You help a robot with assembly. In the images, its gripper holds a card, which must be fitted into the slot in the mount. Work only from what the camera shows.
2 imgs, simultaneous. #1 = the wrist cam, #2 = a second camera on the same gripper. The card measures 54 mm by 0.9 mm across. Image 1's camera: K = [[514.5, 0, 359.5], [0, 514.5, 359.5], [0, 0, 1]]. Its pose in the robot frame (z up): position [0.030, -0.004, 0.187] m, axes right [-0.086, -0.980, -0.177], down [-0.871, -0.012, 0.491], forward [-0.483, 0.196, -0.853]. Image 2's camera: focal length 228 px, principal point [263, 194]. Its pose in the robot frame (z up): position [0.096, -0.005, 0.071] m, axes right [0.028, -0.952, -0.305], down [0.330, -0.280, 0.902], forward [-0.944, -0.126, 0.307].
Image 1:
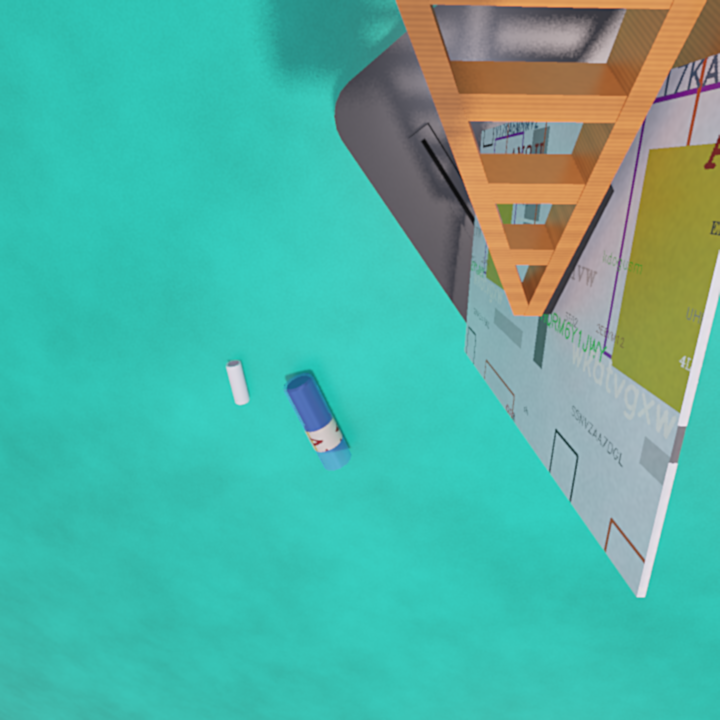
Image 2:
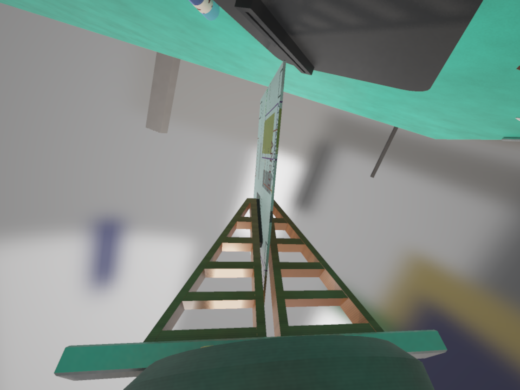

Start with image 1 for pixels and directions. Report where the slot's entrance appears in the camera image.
[478, 227]
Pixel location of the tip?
[474, 248]
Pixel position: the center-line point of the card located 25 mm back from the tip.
[503, 264]
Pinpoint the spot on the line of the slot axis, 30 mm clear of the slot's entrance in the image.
[480, 264]
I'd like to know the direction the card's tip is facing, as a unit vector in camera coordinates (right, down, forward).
[-0.03, -0.34, 0.94]
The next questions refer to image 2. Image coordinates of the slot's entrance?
[283, 50]
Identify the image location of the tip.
[269, 85]
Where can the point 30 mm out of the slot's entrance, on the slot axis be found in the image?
[260, 125]
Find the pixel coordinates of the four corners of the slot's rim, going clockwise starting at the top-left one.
[246, 13], [250, 14], [305, 72], [303, 71]
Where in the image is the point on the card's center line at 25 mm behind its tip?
[265, 145]
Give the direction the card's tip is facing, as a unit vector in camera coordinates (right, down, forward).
[0.08, -0.98, -0.17]
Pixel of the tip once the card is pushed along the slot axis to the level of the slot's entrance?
[280, 50]
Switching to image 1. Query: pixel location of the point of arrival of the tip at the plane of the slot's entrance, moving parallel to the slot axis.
[473, 233]
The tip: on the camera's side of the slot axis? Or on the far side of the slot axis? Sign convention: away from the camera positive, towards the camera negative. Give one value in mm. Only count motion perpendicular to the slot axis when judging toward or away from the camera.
1
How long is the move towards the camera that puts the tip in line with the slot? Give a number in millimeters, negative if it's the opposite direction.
1
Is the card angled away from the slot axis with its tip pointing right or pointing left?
left
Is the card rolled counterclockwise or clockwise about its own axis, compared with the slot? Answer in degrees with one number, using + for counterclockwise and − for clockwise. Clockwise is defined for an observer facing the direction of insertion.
-36
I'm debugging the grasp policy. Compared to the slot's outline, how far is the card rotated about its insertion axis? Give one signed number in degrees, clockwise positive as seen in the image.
36°
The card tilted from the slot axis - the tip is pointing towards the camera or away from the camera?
away
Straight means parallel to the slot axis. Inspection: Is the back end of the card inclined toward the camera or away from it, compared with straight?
The back end is inclined 8° toward the camera.
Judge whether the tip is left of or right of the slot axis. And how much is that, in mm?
1 mm left
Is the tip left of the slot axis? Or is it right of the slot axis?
left
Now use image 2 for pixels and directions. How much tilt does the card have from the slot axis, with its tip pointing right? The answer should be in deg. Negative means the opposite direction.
-13
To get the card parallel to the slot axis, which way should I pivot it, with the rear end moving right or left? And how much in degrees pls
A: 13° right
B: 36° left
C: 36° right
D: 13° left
D
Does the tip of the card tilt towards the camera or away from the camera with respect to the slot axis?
away
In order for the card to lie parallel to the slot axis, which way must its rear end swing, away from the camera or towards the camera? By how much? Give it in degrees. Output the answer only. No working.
9° away
